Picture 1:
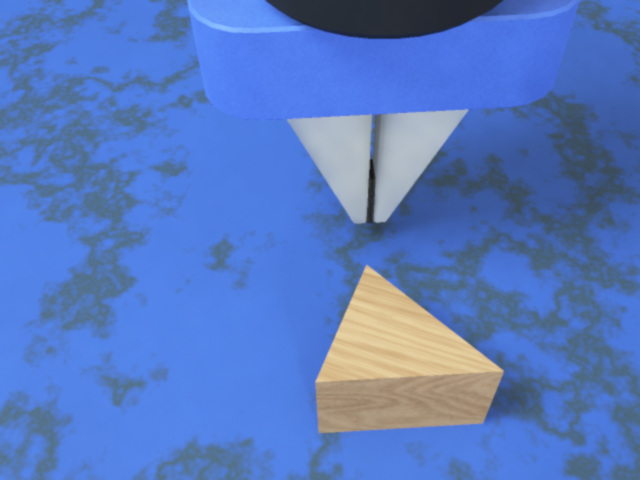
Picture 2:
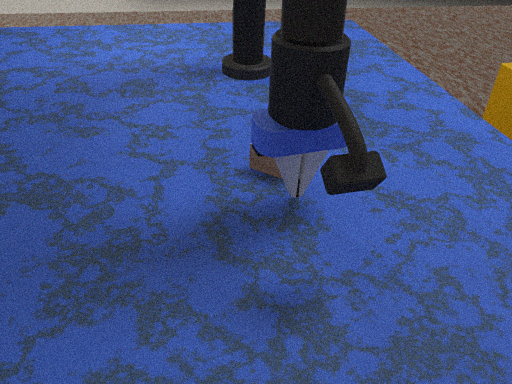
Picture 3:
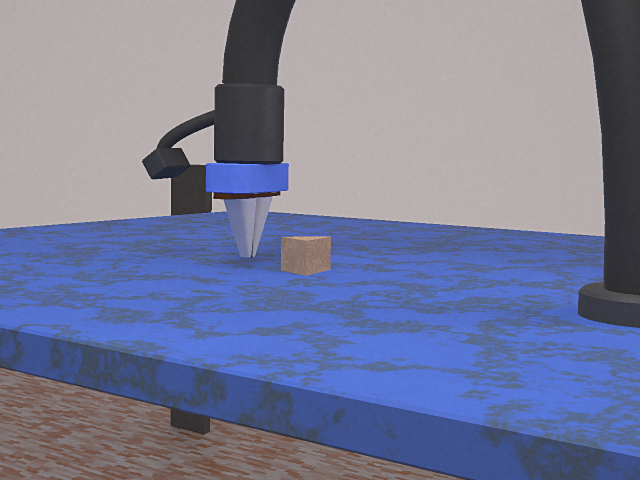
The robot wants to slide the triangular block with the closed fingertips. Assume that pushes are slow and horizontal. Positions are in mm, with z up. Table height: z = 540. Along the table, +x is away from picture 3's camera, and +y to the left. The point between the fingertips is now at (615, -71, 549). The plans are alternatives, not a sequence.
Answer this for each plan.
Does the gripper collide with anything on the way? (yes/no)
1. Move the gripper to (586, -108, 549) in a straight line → yes
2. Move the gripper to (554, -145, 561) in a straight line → yes
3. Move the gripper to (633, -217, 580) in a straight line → no
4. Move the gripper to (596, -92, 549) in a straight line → no
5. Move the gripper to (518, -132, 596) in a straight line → no
